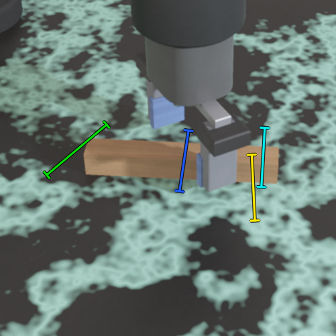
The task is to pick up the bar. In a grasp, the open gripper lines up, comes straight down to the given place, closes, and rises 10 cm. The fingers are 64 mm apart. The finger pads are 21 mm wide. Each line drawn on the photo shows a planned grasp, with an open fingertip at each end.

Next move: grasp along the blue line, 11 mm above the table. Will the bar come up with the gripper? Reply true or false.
true
